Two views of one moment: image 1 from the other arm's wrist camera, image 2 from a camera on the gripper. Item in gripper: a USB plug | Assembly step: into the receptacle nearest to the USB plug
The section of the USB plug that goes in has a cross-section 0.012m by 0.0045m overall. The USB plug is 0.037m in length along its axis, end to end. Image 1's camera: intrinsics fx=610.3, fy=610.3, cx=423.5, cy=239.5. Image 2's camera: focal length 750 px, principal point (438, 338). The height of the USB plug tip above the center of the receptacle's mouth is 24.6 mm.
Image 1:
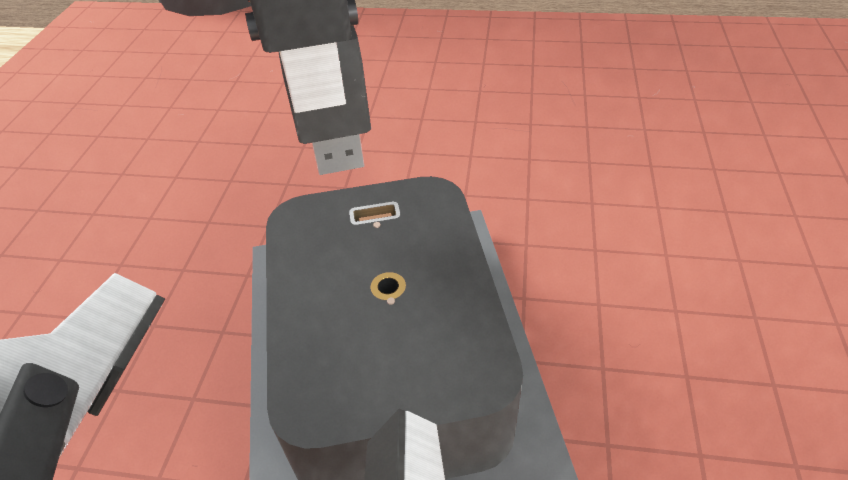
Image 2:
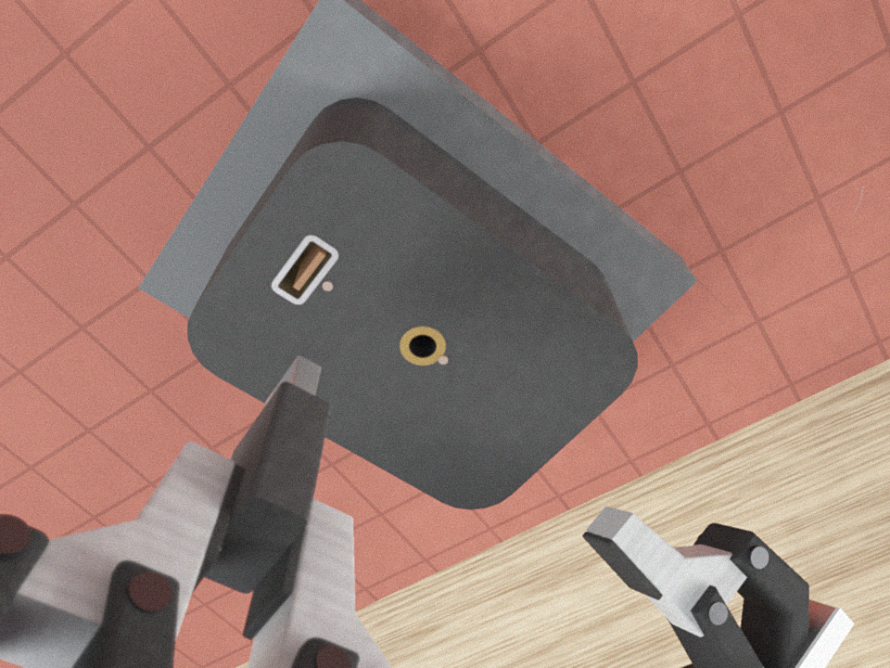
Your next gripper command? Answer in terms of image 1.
Turn the USB plug 3 degrees clockwise, as seen from its tail end. Shift the USB plug 7.1 mm right and 6.3 mm away from the camera. Then push it straight in.
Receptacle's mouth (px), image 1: (374, 213)
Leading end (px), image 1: (340, 166)
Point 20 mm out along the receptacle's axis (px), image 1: (367, 160)
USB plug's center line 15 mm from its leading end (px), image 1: (331, 118)
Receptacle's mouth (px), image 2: (304, 270)
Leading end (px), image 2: (293, 384)
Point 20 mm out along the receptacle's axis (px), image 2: (287, 323)
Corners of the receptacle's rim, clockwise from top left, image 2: (311, 239), (333, 254), (298, 300), (276, 286)
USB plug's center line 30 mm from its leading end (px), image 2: (259, 509)
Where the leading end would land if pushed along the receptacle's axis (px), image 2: (312, 313)
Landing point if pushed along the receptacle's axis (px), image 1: (353, 231)
